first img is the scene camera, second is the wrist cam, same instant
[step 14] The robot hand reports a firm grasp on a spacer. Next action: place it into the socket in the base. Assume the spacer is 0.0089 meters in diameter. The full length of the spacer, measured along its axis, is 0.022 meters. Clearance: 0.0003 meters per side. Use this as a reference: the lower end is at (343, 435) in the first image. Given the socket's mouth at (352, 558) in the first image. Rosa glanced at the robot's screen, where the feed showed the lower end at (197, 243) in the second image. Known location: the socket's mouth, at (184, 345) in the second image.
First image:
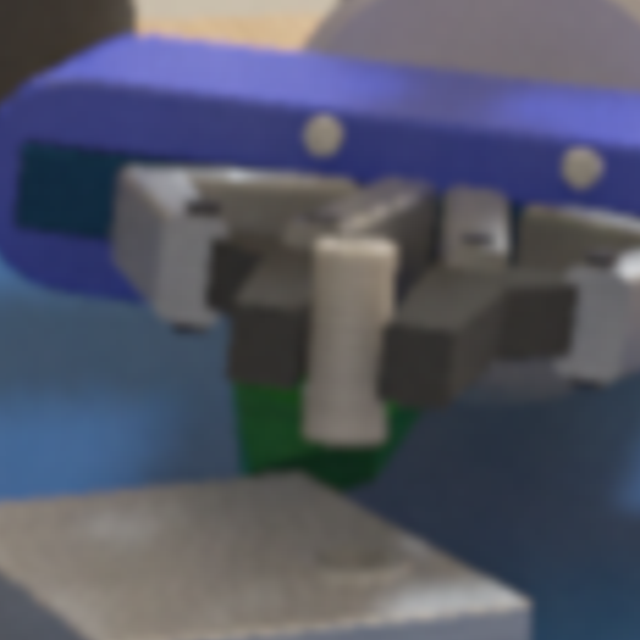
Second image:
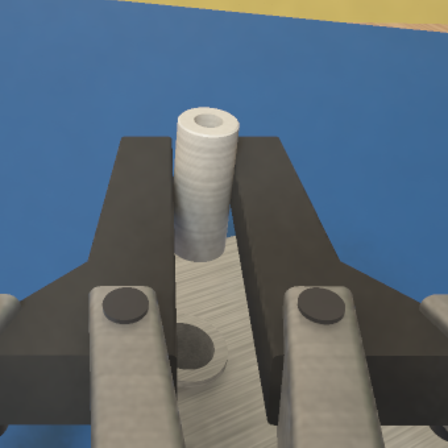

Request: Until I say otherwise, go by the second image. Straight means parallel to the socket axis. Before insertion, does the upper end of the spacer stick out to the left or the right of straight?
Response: left
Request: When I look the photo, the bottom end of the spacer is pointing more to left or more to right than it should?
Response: right
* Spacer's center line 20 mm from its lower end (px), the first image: (354, 260)
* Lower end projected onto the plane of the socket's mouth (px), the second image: (183, 321)
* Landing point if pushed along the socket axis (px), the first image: (344, 569)
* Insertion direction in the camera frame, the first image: [0.03, 0.97, 0.24]
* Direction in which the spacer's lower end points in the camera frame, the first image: [-0.04, 0.97, 0.22]
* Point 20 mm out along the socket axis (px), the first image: (350, 388)
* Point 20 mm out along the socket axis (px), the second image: (202, 241)
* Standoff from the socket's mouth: 16 mm
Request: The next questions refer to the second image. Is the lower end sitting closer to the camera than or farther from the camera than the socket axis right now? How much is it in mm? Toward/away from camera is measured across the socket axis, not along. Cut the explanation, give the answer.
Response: Farther, 5 mm
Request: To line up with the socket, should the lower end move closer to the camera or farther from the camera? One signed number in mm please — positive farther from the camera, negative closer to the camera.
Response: -5
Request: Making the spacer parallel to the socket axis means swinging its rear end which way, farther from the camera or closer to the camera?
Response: Farther
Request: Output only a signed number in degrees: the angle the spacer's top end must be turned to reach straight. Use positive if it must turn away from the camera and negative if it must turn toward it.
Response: 2
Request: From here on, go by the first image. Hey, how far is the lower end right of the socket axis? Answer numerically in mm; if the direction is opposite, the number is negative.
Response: -1
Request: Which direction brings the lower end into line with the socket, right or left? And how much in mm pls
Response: Right, 1 mm
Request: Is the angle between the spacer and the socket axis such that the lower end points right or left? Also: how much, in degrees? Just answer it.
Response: Left, 4°
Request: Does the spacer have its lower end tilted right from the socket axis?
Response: No
